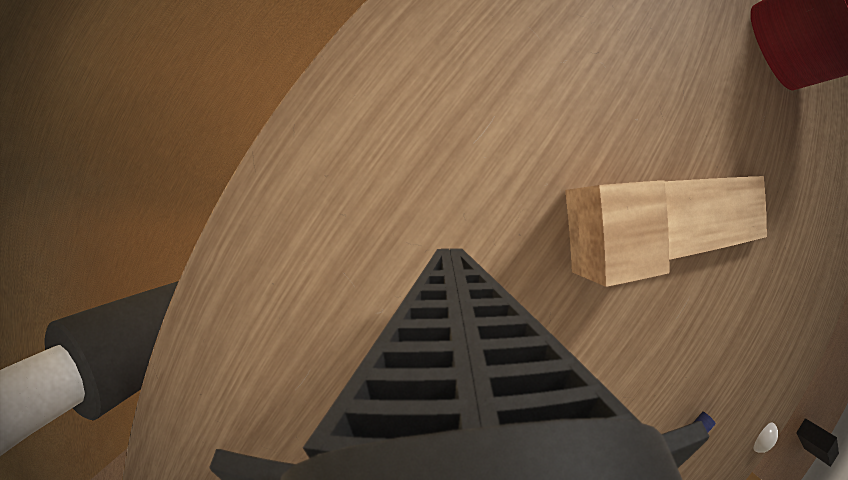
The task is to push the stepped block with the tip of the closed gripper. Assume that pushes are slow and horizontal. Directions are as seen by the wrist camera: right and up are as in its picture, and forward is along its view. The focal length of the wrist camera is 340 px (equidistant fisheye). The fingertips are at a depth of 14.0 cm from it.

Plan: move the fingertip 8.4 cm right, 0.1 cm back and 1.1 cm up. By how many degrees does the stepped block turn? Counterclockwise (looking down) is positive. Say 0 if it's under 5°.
0

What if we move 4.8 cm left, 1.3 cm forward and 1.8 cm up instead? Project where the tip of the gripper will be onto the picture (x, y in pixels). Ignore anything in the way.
(342, 223)

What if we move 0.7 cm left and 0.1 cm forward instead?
(433, 266)
